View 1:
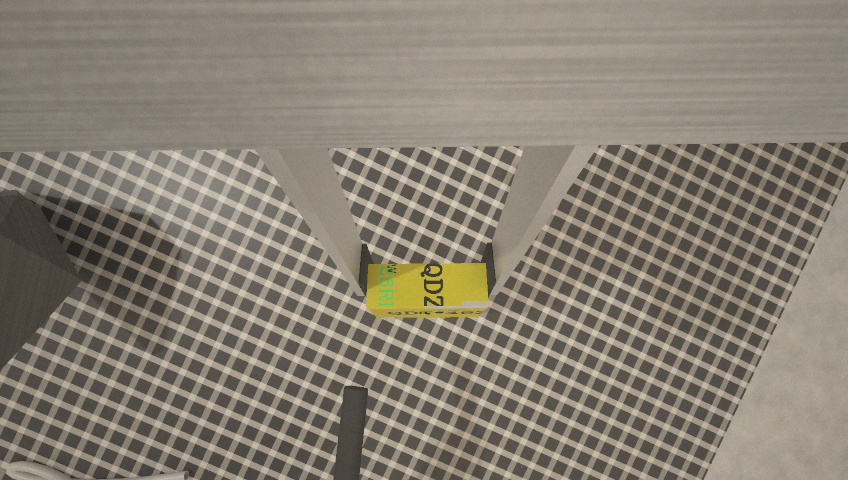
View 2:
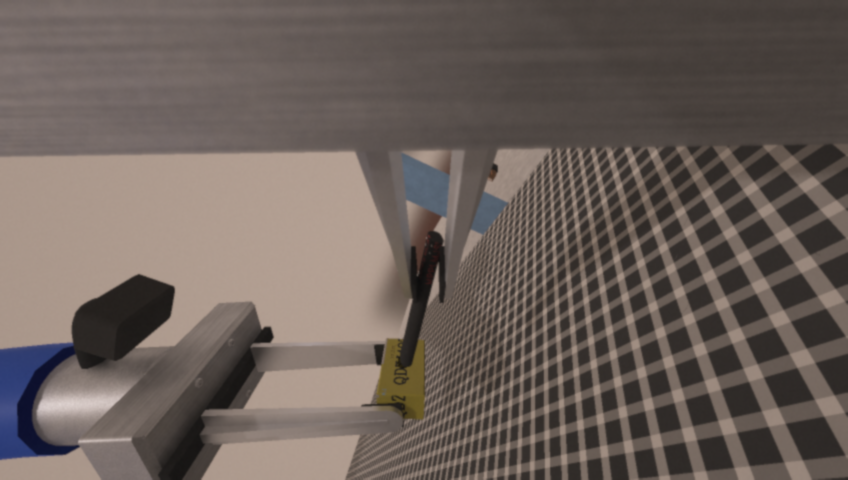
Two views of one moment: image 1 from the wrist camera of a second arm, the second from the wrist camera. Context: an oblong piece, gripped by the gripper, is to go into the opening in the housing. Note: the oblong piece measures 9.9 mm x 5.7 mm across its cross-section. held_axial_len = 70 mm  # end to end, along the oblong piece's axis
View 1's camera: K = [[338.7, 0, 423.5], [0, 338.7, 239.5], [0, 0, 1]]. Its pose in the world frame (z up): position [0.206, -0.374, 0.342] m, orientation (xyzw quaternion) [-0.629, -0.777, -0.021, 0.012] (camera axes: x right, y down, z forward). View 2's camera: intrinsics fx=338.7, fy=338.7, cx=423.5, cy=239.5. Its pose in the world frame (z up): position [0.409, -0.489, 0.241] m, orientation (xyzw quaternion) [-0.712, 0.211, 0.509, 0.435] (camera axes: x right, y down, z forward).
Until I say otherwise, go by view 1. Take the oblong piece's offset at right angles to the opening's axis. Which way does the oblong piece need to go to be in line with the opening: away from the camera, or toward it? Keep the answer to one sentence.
It needs to go toward the camera.
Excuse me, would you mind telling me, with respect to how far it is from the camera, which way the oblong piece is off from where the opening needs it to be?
Too far from the camera
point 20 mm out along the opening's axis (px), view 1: x=431, y=364
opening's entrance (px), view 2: x=403, y=361
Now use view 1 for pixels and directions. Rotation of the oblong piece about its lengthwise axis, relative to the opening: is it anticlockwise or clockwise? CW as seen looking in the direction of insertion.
anticlockwise
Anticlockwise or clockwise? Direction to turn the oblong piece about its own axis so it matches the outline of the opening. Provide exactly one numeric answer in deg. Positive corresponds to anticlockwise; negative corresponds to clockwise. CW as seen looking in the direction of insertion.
-12
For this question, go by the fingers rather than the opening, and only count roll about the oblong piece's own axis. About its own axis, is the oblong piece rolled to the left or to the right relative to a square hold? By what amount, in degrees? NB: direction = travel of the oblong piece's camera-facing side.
left, 11°
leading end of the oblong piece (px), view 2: x=405, y=359
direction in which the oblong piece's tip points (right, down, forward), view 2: [-0.20, 0.87, 0.45]
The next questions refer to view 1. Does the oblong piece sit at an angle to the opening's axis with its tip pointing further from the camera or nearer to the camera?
nearer
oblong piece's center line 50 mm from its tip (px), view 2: x=426, y=276
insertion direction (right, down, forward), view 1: [-0.01, -0.94, 0.35]
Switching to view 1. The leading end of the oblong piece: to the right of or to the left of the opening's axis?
left
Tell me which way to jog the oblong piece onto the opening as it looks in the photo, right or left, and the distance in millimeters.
Right, 29.8 millimeters
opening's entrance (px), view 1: x=431, y=313
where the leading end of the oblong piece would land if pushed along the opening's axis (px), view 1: x=360, y=314
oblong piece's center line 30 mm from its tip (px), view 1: x=346, y=472
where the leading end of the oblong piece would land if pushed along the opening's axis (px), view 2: x=404, y=402
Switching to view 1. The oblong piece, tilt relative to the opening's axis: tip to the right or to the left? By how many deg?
right, 4°
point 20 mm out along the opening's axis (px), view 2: x=404, y=334
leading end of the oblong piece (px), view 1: x=356, y=387
